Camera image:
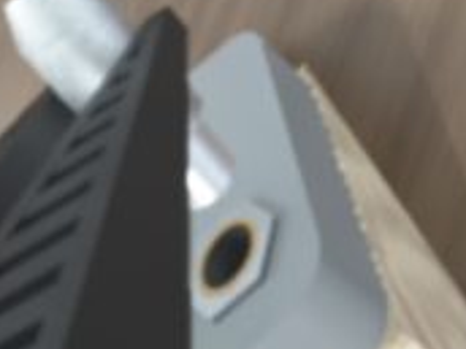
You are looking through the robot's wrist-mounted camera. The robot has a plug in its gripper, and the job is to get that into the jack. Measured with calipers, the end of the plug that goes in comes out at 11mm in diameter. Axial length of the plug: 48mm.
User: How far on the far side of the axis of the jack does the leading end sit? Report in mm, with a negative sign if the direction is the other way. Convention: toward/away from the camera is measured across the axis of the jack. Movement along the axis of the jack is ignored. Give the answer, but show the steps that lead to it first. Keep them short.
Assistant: Leading end at (216, 187), jack at (227, 255)
Gap along the axis ≈ 15.8 mm
Pushed straight in, it lands at (271, 232)
Its miss has a component of 24.8 px toward the camera
Scale that way ≈ 3.45 px/mm
Offset = 24.8 / 3.45 = 7.2 mm
Answer: -7.2
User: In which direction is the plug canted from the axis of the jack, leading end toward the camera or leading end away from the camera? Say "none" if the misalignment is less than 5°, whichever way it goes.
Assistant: toward
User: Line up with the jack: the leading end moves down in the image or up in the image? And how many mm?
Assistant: down, 7.3 mm
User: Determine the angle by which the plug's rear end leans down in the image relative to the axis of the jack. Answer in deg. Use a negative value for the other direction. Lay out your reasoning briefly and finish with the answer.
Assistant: Leading end at (216, 187)
30 mm back along its center line: (104, 64)
If it were straight, that would be at (94, 90)
The difference has a component of 27.5 px up in the image
At about 6.98 px/mm, that's 27.5 / 6.98 = 3.9 mm
Its rear end leans asin(3.9 / 30) = 7° that way, so its leading end points down in the image
Answer: -7
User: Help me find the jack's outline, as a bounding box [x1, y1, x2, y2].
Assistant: [201, 223, 252, 289]
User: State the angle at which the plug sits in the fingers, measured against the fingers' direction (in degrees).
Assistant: 90°
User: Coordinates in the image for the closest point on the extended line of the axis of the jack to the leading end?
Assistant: (170, 212)
